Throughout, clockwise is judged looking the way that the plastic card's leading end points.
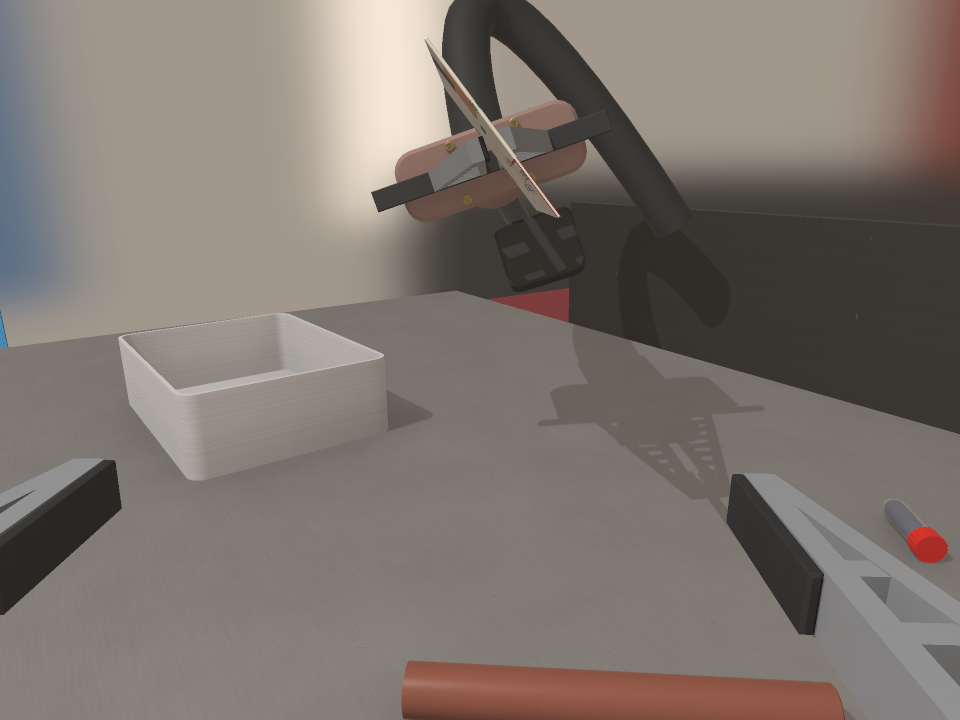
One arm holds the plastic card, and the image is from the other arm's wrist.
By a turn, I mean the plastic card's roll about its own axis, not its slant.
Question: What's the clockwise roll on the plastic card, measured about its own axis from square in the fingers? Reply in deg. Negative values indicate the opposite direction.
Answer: 20

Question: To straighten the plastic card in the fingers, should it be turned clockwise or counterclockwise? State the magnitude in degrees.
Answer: counterclockwise, 20°
